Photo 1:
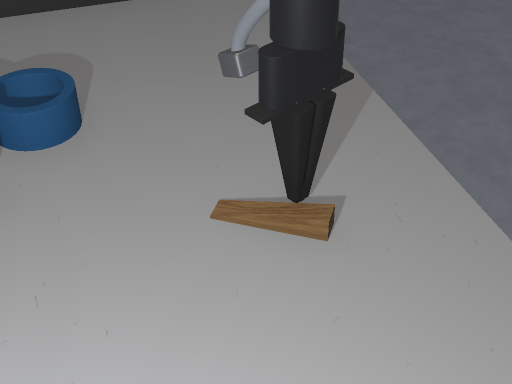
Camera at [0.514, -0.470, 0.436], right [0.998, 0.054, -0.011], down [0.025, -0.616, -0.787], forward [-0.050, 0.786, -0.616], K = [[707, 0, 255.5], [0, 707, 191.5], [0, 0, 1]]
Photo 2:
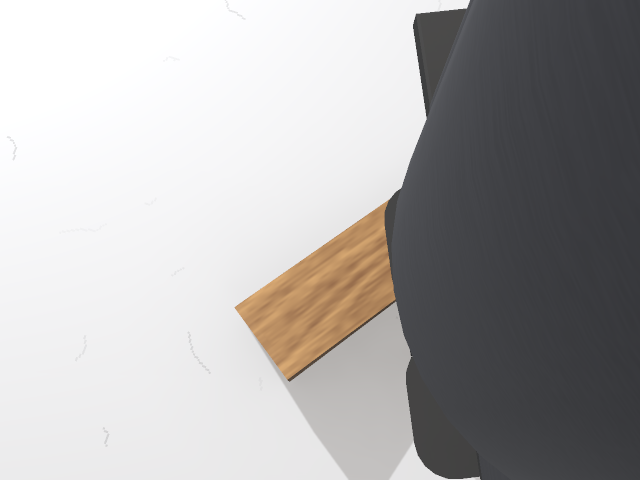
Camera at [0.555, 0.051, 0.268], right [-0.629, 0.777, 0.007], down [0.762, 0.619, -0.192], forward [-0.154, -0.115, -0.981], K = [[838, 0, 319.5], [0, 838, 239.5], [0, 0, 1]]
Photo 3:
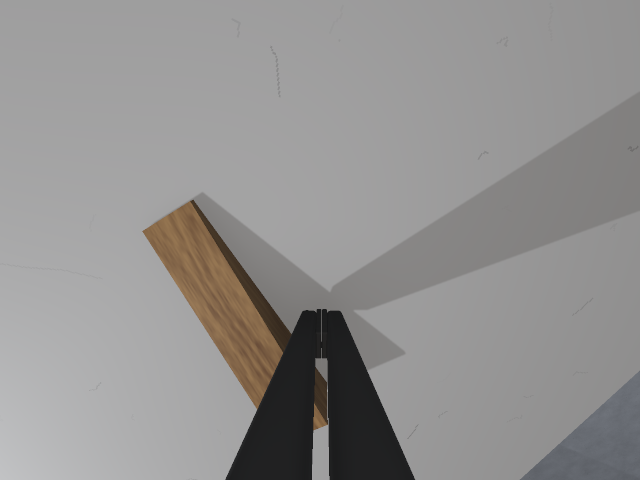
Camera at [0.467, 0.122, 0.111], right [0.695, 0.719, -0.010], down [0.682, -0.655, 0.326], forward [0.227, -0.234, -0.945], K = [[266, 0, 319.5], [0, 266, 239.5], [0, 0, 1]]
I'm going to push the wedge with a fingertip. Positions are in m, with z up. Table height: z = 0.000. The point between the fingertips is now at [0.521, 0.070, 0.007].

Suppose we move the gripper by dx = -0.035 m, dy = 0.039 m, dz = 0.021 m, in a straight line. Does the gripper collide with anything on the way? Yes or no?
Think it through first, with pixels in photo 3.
Path of the gripper's tip: [321, 320] to [334, 223]
Height above the table: 0.007 m to 0.028 m
Nothing is in the way.
Answer: No
